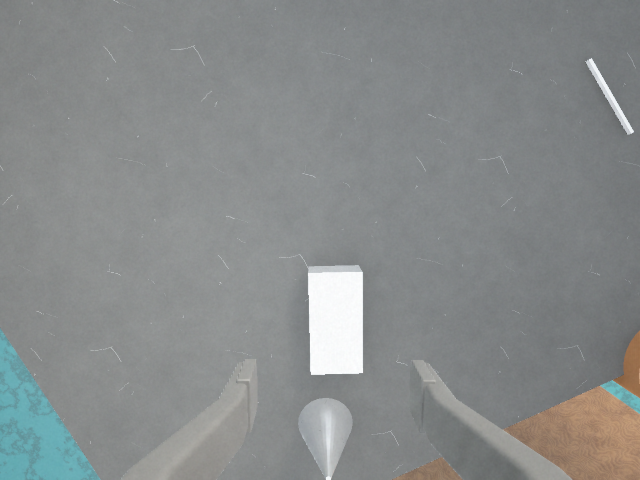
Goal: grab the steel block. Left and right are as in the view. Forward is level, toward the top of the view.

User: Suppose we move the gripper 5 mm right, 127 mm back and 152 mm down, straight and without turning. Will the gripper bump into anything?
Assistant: No

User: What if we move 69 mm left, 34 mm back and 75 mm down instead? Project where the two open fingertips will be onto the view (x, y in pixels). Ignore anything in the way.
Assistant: (166, 371) and (269, 371)

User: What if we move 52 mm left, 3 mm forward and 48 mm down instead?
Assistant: (173, 333) and (292, 334)

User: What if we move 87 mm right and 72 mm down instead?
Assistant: (414, 320) and (518, 321)

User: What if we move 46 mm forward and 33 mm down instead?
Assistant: (264, 261) and (395, 262)

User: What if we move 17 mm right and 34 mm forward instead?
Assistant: (297, 306) and (453, 308)

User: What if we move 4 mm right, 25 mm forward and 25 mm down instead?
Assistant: (271, 306) and (405, 307)
